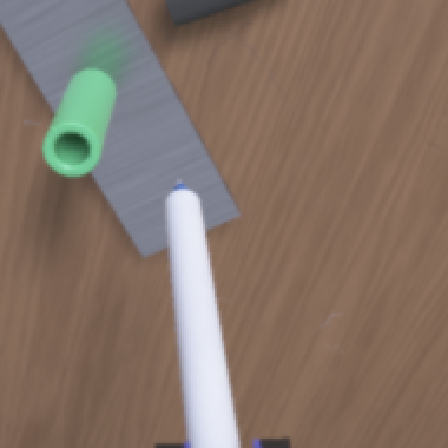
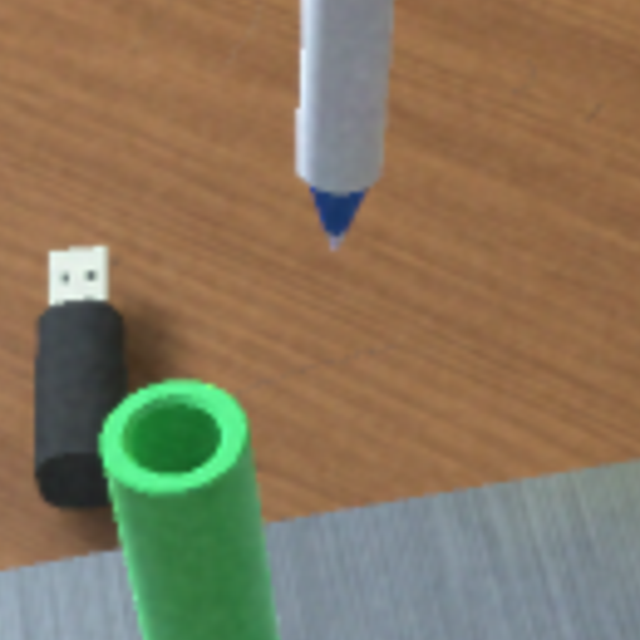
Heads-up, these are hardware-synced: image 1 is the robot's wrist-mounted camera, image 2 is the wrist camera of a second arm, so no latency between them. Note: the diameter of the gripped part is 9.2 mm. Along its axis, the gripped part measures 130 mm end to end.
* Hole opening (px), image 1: (71, 150)
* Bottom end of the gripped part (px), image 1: (179, 181)
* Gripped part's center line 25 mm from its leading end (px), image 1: (185, 233)
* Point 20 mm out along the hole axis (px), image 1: (60, 182)
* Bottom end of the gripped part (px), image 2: (335, 247)
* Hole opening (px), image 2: (174, 434)
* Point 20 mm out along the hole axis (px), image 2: (151, 304)
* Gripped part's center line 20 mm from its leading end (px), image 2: (343, 107)
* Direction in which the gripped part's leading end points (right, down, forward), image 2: [-0.08, 0.59, 0.80]
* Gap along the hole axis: 1.5 mm
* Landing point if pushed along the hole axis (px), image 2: (335, 256)
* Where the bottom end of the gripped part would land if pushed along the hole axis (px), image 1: (179, 179)
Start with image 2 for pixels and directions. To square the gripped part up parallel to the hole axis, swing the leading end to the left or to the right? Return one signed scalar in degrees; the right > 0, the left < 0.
6
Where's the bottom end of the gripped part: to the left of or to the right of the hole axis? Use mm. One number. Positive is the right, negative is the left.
19.8
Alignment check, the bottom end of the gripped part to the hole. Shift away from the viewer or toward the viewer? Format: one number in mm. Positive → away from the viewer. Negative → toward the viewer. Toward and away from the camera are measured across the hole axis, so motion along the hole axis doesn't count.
-23.0
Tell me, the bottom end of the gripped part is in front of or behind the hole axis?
Behind
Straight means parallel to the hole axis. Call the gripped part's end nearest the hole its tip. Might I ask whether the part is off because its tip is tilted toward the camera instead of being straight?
Yes
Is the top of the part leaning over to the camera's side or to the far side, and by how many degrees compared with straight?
To the far side, 2 degrees.
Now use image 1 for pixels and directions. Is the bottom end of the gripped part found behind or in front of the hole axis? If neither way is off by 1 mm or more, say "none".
Behind
